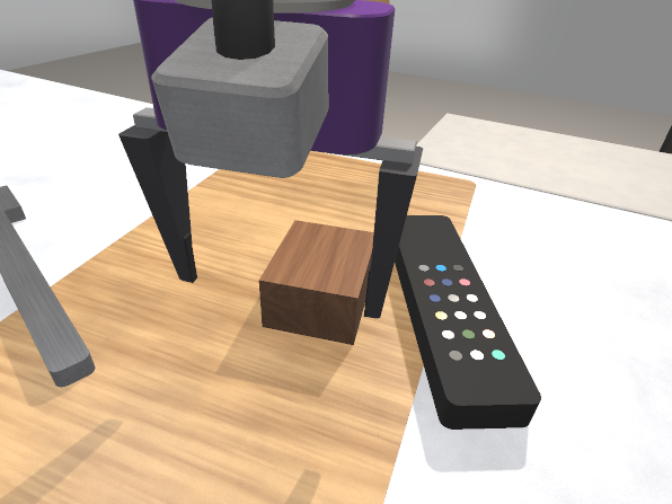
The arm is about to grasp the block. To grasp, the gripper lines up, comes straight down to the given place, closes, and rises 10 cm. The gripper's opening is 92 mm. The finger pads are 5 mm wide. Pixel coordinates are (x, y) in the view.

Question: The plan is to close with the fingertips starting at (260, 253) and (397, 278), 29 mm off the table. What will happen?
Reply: It's held firmly, and lifts cleanly.
